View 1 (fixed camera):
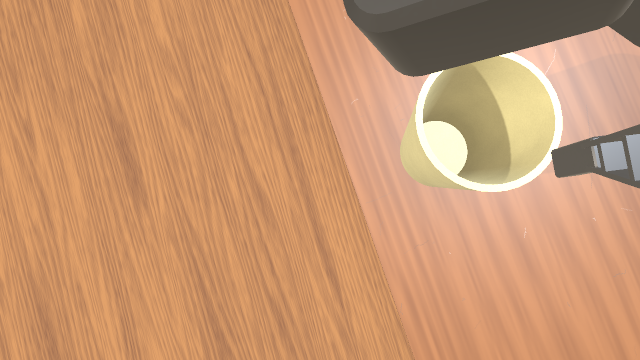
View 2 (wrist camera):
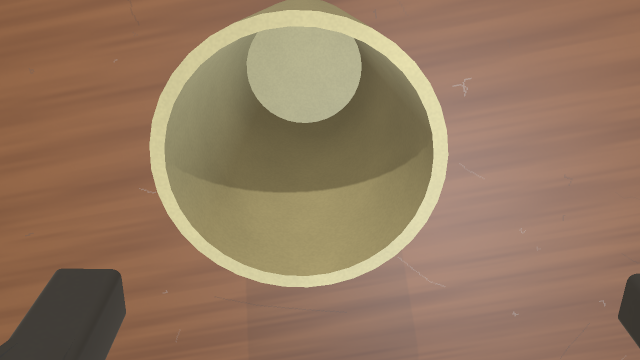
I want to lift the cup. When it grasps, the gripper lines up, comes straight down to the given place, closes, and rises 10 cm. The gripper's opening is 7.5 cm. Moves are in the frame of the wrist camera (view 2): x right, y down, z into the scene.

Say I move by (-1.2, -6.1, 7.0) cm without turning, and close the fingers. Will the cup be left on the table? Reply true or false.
true
